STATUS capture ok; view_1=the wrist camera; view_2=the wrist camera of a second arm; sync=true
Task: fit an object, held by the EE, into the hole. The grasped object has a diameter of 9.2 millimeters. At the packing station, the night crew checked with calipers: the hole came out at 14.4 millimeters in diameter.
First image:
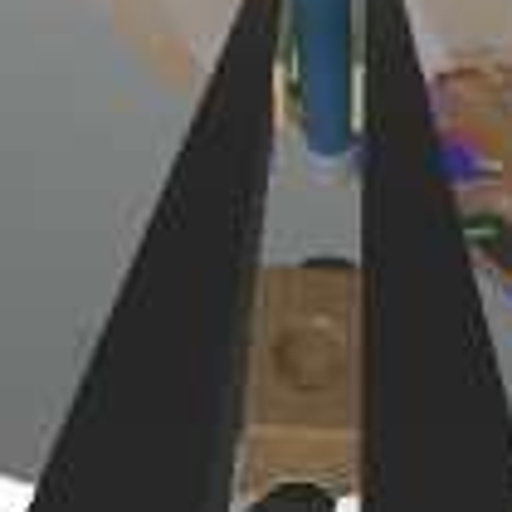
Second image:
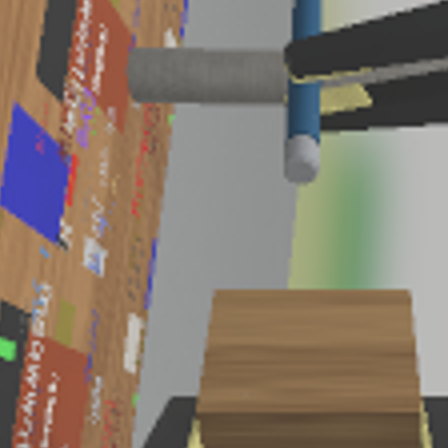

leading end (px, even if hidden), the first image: (333, 168)
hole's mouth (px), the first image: (310, 352)
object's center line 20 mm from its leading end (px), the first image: (328, 98)
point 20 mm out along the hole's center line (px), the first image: (316, 308)
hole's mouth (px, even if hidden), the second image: (321, 333)
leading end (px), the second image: (301, 172)
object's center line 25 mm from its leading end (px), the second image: (303, 114)
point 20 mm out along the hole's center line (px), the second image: (322, 272)
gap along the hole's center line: 61.1 mm
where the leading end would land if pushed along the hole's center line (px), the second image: (293, 332)
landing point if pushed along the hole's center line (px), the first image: (311, 327)
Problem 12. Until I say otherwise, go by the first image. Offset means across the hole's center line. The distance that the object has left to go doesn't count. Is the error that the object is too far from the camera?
Yes
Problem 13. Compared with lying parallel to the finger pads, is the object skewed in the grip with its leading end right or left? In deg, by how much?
3° right
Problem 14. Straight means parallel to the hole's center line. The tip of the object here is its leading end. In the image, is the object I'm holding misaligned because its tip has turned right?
Yes
